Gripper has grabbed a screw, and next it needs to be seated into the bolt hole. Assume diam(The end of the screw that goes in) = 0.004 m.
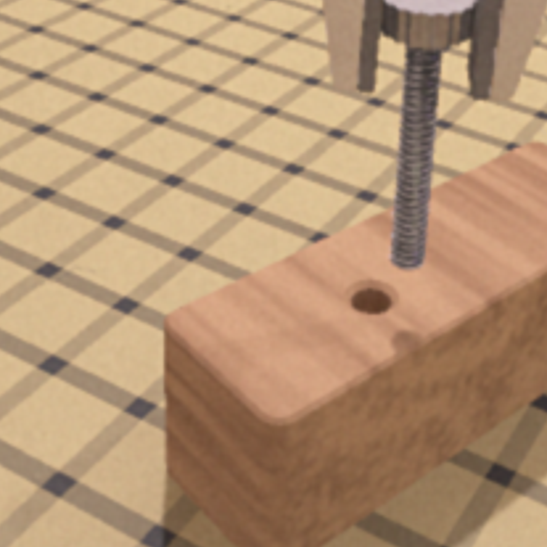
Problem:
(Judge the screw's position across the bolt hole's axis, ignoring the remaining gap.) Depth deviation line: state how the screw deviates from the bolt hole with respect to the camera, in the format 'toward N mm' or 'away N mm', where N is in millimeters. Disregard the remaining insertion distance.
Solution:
toward 3.1 mm

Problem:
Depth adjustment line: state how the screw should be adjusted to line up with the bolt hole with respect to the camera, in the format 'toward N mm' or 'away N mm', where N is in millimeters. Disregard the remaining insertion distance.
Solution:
away 3.1 mm

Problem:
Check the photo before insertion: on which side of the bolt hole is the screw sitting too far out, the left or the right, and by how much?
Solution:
The right, 3.6 mm

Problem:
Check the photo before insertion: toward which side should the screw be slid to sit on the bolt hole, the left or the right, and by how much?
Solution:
The left, 3.6 mm
